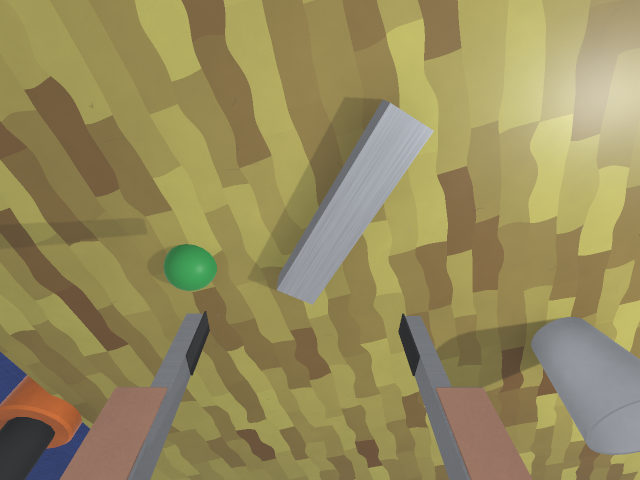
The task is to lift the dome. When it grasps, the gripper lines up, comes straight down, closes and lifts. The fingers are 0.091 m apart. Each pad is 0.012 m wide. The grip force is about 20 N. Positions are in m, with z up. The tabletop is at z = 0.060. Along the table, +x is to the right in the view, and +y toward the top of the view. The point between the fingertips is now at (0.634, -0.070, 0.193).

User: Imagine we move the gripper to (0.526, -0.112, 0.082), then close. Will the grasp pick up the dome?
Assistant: No

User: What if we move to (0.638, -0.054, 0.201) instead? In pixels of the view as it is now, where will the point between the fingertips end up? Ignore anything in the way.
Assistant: (315, 309)

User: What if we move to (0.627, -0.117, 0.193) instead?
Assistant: (296, 385)
